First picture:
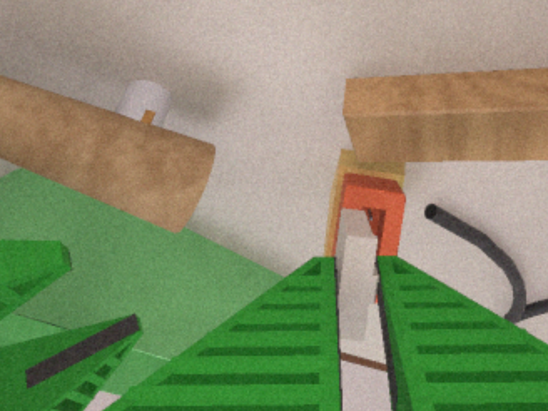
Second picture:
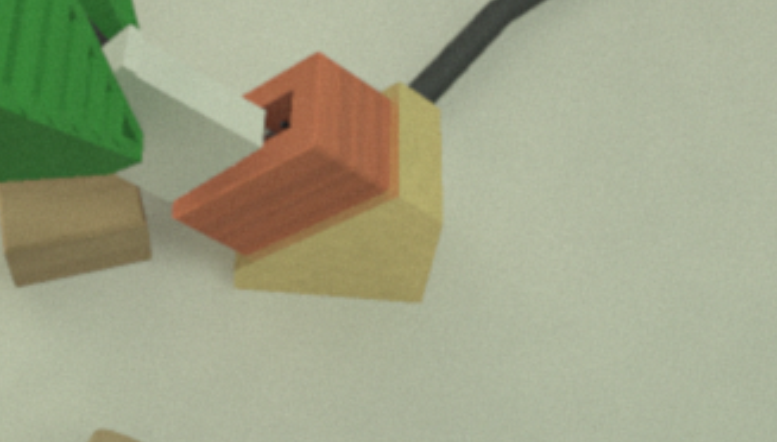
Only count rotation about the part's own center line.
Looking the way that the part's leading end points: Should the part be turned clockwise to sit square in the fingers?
No
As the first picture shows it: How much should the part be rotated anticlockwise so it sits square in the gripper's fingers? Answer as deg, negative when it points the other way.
+9
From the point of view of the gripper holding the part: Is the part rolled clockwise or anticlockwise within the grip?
Clockwise
